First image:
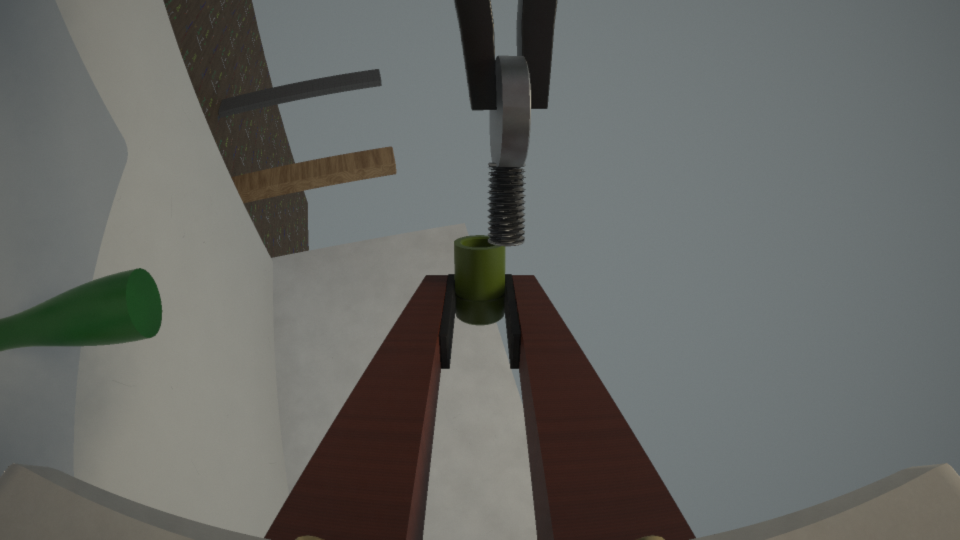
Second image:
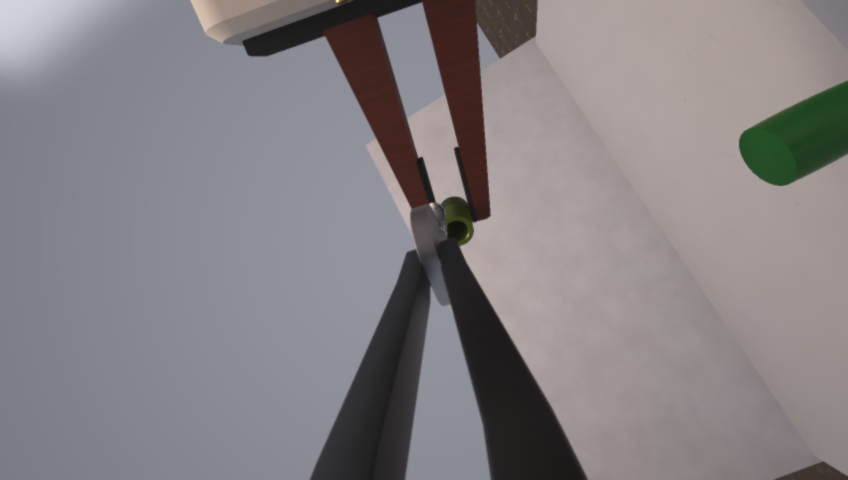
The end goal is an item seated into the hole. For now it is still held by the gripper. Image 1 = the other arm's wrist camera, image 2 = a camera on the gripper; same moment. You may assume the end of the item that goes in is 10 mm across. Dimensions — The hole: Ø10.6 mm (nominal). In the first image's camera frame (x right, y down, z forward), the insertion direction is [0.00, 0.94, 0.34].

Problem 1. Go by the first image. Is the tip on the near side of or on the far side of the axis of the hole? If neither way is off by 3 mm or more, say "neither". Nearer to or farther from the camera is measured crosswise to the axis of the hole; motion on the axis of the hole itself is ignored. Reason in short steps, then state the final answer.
The first image: tip at [506, 242], hole at [479, 241]
The second image: tip at [433, 212], hole at [456, 231]
Let g be the gap along the axis, d the offset away from the first image's camera, and s the offset to the right in the first image
s ≈ 7.4 mm
In the first image it looks -0.1 mm out along the axis: 0.96 g + 0.28 d - 0.01 s = -0.1
In the second image it looks -9.6 mm out along the axis: 0.47 g + 0.88 d + 0.09 s = -9.6
Solving: g = 4.0 mm, d = -13.8 mm
So: near side

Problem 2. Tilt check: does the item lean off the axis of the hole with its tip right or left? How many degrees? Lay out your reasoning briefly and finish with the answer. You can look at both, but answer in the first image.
Tip at [506, 242]
30 mm back along its center line: [506, 126]
If it were straight, that would be at [507, 126]
The difference has a component of 0.3 px left
At about 4.0 px/mm, that's 0.3 / 4.0 = 0.1 mm
Its rear end leans asin(0.1 / 30) = 0° that way
So: 0 deg

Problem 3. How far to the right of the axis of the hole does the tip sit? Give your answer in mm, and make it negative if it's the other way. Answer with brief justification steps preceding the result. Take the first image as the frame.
Tip at [506, 242], hole at [479, 241]
Gap along the axis ≈ 4.0 mm
Pushed straight in, it lands at [506, 256]
Its miss has a component of 26.3 px right
Scale that way ≈ 3.57 px/mm
Offset = 26.3 / 3.57 = 7.4 mm
So: 7.4

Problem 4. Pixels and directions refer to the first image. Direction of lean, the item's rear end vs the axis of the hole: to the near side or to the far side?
far side
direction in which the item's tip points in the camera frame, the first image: [0.00, 0.96, 0.29]
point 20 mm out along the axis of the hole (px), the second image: [459, 254]
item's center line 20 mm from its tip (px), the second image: [435, 236]
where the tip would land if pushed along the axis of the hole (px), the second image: [433, 208]

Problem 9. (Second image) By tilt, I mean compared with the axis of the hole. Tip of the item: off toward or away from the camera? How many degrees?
Toward, 3°

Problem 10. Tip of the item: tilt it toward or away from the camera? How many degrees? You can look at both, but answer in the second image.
Away, 3°
